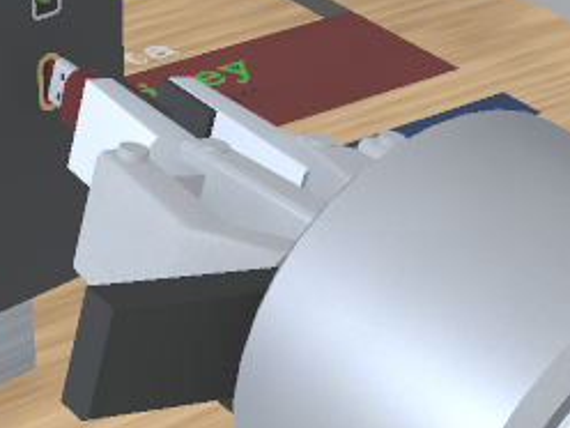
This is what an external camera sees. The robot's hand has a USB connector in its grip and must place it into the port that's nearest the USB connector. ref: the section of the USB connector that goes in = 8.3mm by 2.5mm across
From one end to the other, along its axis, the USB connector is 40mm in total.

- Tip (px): [56, 79]
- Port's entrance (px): [50, 81]
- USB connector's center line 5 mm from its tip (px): [71, 90]
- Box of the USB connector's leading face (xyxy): [47, 57, 65, 101]
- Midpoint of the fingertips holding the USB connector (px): [131, 122]
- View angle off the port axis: 44°
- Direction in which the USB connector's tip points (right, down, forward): [-0.57, -0.47, 0.67]
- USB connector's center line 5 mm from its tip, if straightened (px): [74, 88]
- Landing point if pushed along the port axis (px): [47, 74]
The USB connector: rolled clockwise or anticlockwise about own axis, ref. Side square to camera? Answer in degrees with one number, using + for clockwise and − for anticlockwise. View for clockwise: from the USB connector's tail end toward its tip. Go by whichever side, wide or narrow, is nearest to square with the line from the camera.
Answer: -30
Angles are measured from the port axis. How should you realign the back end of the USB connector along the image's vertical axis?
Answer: Tilt it up
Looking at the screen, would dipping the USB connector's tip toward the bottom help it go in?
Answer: Yes
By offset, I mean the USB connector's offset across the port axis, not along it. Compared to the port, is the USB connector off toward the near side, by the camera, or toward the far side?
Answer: Toward the near side, 1.4 mm.
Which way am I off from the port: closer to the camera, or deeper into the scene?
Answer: Closer to the camera.
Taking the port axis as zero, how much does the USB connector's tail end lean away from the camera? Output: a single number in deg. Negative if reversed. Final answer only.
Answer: -5
